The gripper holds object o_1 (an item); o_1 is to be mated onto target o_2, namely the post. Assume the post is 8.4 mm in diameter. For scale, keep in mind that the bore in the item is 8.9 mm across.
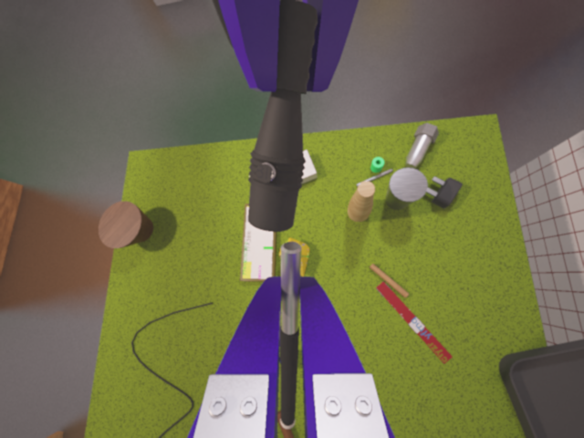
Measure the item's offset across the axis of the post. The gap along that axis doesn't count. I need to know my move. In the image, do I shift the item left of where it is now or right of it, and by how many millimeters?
Right of it, 8.6 mm

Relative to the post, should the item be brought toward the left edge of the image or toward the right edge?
It should be brought toward the right edge.

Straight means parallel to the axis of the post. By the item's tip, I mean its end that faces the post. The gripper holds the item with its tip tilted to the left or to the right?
The tip is tilted to the left.

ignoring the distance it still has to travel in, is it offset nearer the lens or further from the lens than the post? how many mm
further from the lens, 9.7 mm

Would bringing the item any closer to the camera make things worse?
No

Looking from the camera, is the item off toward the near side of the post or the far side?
Far side

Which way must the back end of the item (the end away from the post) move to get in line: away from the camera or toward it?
Toward it
